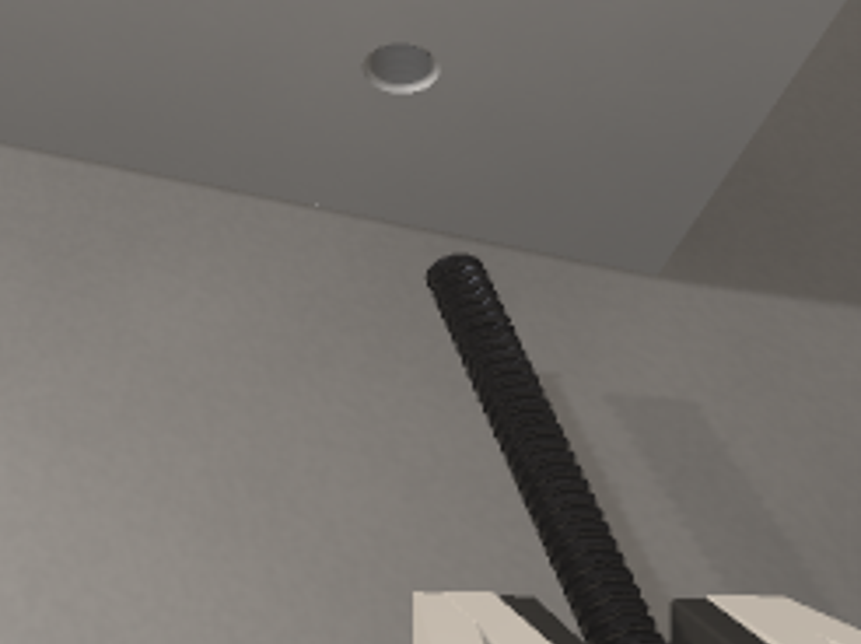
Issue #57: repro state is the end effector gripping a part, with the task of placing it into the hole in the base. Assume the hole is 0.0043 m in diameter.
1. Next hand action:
Swing the part's tail end 16 degrees left and 2 degrees farther from the camera, pivoting on its tip. Shift the part 2.7 mm left and 8.0 mm closer to the camera. Then push it straight in.
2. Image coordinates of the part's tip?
(453, 270)
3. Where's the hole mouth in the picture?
(400, 68)
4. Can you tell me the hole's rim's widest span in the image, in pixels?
64
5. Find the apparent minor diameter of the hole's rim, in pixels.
40
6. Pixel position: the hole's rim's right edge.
(433, 68)
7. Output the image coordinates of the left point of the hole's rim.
(369, 69)
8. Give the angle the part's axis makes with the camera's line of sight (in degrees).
53
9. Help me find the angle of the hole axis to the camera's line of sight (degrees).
47
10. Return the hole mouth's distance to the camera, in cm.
11.9 cm
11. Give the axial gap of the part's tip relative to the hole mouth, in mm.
11.7
